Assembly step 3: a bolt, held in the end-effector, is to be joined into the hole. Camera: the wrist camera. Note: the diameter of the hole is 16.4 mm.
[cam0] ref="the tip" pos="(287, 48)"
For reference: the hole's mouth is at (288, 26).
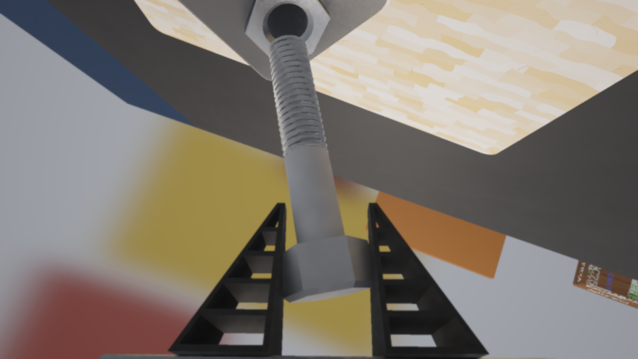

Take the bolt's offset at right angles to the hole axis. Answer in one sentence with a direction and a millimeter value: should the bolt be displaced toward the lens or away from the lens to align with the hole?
It should be displaced 5 mm toward the lens.
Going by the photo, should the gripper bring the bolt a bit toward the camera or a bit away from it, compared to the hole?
A bit toward the camera, 5 mm.
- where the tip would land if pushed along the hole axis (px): (284, 39)
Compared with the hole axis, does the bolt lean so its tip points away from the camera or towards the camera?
towards
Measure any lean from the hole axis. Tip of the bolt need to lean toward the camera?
No
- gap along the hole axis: 6 mm
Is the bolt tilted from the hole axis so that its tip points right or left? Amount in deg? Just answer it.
4° right
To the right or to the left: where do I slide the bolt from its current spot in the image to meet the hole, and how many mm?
To the right, 3 mm
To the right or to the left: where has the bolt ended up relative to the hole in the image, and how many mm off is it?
To the left, 3 mm
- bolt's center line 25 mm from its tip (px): (296, 101)
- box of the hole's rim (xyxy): [267, 6, 308, 44]
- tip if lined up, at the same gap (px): (291, 35)
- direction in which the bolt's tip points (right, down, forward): [-0.17, -0.91, 0.38]
